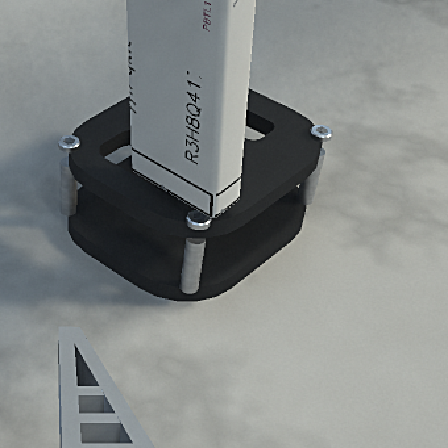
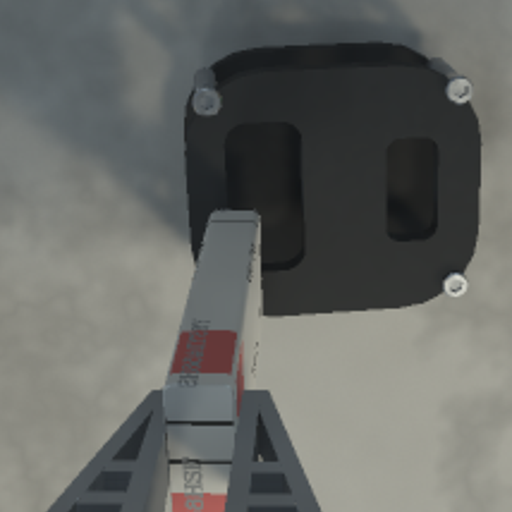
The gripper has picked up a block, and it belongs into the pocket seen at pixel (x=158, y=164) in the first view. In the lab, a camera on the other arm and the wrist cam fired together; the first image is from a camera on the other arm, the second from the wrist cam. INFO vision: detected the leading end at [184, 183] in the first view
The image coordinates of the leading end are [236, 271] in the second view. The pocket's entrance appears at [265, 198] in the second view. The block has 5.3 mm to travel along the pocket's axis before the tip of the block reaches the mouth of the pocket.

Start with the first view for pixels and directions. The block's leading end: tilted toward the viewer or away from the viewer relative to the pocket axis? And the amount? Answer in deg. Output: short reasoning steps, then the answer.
If it were straight, the block would be seen about 53° from end-on
It's seen about 48° from end-on
Its back end leans 53 - 48 = 5° toward the viewer, so its leading end points away from the viewer
=> Away, 5°

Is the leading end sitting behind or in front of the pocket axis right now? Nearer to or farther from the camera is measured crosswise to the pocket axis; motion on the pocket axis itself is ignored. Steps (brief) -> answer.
The first view: leading end at [184, 183], pocket at [158, 164]
The second view: leading end at [236, 271], pocket at [265, 198]
Let g be the gap along the axis, d the offset away from the first view's camera, and s the offset to the right in the first view
s ≈ 7.3 mm
In the first view it looks -4.4 mm out along the axis: 0.81 g + 0.59 d - 0.01 s = -4.4
In the second view it looks -9.9 mm across the axis (right is positive): 0.9 d + 0.44 s = -9.9
Solving: g = 5.3 mm, d = -14.6 mm
=> In front

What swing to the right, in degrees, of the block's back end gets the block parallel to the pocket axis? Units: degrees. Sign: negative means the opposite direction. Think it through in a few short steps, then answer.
Leading end at [184, 183]
50 mm back along its center line: [188, 10]
If it were straight, that would be at [207, 1]
The difference has a component of 18.4 px to the left
At about 4.63 px/mm, that's 18.4 / 4.63 = 4.0 mm
Its back end leans asin(4.0 / 50) = 5° that way, so its leading end points to the right
=> 5

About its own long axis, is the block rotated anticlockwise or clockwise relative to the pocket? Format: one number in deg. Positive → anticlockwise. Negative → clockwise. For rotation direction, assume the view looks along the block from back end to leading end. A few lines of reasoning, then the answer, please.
Across its leading end, its midline runs from [143, 159] to [228, 209]
Matched to the pocket, that would run from [142, 160] to [229, 208]
So it's rolled about 2° clockwise
=> -2
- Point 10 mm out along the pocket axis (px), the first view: [162, 133]
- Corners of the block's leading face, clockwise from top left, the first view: [129, 169], [157, 149], [242, 197], [213, 220]
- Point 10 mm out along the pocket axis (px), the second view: [269, 213]
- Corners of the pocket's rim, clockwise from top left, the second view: [223, 124], [301, 120], [305, 269], [231, 274]
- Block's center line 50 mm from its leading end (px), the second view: [218, 374]
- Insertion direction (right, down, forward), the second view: [-0.13, -0.46, 0.88]
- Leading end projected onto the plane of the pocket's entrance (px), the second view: [235, 262]
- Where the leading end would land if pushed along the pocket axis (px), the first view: [182, 199]

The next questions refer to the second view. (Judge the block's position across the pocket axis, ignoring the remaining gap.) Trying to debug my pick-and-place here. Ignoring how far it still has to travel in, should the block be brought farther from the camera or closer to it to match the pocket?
Closer
